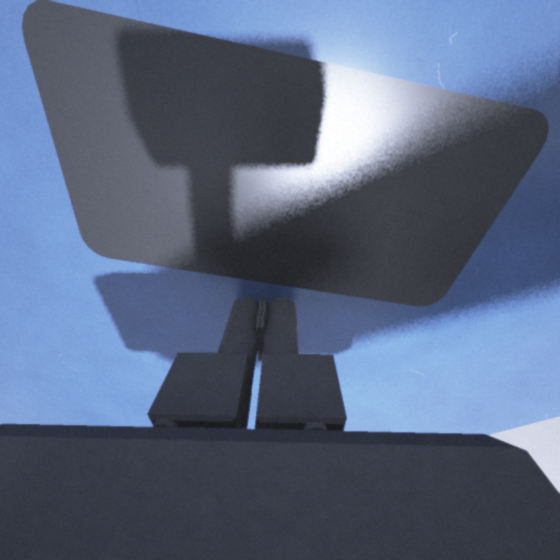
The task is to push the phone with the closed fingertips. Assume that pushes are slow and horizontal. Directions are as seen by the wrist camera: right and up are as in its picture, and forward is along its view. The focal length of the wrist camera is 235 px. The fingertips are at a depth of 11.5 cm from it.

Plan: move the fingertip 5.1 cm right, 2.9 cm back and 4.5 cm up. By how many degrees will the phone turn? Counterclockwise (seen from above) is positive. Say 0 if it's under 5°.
32

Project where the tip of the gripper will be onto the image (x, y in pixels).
(396, 202)
